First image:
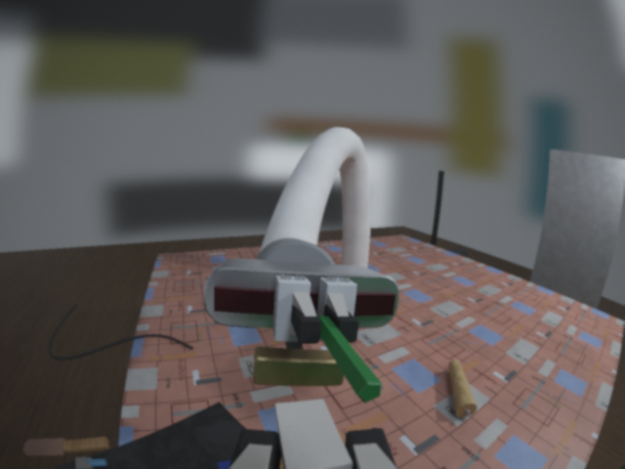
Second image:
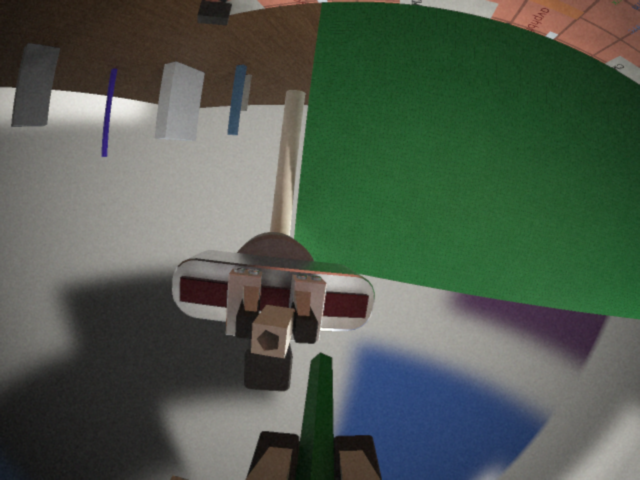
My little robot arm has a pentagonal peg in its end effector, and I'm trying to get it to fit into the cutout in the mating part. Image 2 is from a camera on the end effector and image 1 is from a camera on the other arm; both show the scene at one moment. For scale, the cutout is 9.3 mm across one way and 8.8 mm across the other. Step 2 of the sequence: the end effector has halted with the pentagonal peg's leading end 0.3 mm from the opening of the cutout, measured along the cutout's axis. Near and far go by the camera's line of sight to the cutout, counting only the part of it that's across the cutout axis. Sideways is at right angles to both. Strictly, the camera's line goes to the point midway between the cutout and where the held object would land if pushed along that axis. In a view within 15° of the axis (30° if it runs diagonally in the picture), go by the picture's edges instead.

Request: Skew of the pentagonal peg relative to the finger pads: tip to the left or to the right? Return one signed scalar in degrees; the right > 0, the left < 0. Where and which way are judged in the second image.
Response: 1
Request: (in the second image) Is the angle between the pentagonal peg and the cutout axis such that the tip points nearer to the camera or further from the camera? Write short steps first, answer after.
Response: If it were straight, the pentagonal peg would be seen about 28° from end-on
It's seen about 29° from end-on
Its rear end leans 29 - 28 = 1° further from the camera, so its tip points nearer to the camera
Answer: Nearer
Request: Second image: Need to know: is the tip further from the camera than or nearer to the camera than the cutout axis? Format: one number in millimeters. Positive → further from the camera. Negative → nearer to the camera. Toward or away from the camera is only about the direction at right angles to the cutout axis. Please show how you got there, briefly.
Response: Tip at x=322, y=361, cutout at x=268, y=341
Gap along the axis ≈ 0.3 mm
Pushed straight in, it lands at x=322, y=360
Its miss has a component of 7.0 px further from the camera
Scale that way ≈ 2.25 px/mm
Offset = 7.0 / 2.25 = 3.1 mm
Answer: 3.1
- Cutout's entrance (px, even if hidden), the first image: x=300, y=418
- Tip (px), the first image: x=371, y=393
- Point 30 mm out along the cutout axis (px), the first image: x=287, y=370
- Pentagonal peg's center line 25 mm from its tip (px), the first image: x=345, y=356
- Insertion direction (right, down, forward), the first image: [0.20, 0.02, -0.98]
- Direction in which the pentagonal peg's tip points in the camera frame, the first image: [0.21, 0.05, -0.98]
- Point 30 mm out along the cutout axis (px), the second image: x=249, y=380
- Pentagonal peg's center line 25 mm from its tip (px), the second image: x=320, y=398
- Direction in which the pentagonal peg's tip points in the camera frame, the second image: [0.03, -0.07, 1.00]
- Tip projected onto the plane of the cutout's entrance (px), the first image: x=371, y=393
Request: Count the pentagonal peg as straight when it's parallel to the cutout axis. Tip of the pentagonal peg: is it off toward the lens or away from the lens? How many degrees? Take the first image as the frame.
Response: Away from the lens, 2°
